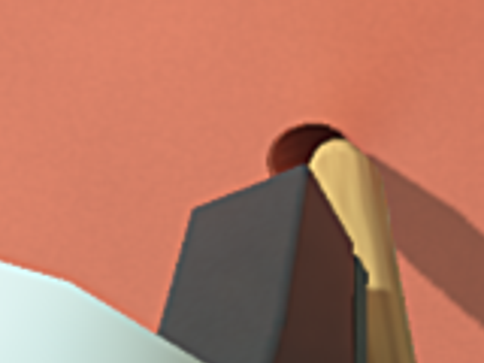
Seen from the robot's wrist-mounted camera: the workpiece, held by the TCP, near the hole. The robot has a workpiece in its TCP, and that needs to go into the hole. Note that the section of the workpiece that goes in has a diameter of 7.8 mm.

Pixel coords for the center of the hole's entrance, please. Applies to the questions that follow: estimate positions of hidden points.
(313, 162)

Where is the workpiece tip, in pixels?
(338, 162)

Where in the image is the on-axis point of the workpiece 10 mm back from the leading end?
(346, 220)

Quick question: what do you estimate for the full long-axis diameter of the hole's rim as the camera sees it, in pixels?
83

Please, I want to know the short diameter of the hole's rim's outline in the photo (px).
70

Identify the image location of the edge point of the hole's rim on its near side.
(315, 127)

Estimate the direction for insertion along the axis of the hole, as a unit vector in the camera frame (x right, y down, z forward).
[0.00, -0.43, 0.90]

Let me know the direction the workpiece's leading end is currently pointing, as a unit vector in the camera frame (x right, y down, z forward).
[-0.09, -0.40, 0.91]

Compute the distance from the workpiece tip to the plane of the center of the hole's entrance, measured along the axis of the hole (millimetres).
1.7

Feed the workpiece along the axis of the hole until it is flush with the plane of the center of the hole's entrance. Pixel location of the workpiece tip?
(338, 152)

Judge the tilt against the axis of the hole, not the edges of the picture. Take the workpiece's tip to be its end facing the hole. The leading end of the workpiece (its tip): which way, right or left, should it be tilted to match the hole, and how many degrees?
Right, 5°

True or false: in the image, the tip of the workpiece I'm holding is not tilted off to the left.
False

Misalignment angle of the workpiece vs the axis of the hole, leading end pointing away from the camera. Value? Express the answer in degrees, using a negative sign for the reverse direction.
2
